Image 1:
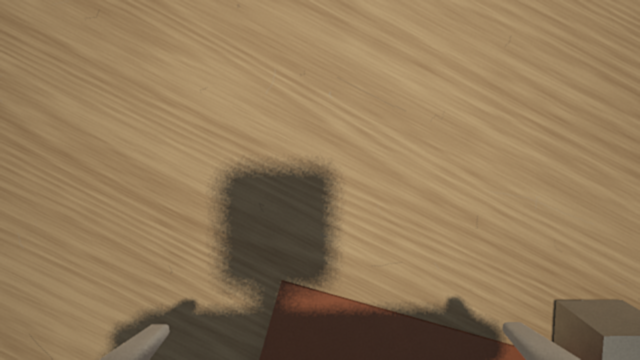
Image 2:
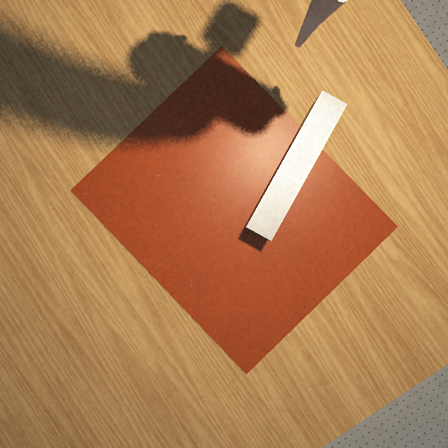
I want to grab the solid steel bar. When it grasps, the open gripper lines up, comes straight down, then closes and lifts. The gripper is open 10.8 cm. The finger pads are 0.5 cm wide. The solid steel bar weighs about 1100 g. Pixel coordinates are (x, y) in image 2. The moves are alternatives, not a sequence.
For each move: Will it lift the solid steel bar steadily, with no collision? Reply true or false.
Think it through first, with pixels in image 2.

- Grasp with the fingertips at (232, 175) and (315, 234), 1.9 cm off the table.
Way in: clear.
The fingers overlap it by 1.2 cm from their tips.
Width at the pads: 2.8 cm
Once gripped, the pads press on it about 5° from head-on.
Weight: about 1100 g
Center of mass: (292, 168), 4.4 cm horizontally from the middle of where it's gripped
That's more twist than the pads can resist.
Answer: false

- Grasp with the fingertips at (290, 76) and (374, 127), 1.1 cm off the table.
Way in: clear.
Between the pads: nothing. They close 0.4 cm to the side of it.
Answer: false

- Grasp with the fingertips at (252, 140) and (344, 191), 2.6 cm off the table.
Way in: clear.
The fingers overlap it by 0.5 cm from their tips.
Width at the pads: 2.8 cm
Once gripped, the pads press on it head-on.
Weight: about 1100 g
Center of mass: (292, 168), 0.2 cm horizontally from the middle of where it's gripped
The pads can hold that.
Answer: true

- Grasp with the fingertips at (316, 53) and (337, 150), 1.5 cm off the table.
Way in: clear.
The fingers overlap it by 1.5 cm from their tips.
They meet a corner or a slope.
That's too steep for friction to hold.
Answer: false

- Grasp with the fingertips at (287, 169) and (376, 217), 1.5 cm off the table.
Way in: a finger hits the solid steel bar at (287, 165).
Answer: false

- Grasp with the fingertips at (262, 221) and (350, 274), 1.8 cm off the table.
Way in: a finger hits the solid steel bar at (259, 221).
Answer: false
